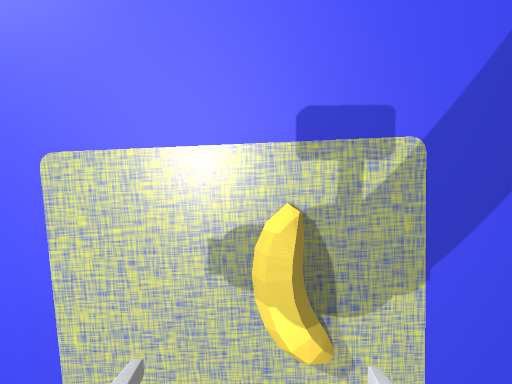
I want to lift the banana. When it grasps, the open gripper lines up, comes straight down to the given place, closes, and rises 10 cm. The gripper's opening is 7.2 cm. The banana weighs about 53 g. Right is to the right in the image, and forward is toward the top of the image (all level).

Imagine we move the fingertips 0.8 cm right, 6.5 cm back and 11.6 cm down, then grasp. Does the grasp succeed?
No.

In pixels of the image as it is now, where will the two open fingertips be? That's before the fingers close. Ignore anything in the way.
(214, 362) and (328, 365)

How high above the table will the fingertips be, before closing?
1.9 cm

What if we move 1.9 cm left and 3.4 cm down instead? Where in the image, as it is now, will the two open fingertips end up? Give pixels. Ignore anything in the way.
(122, 320) and (299, 326)
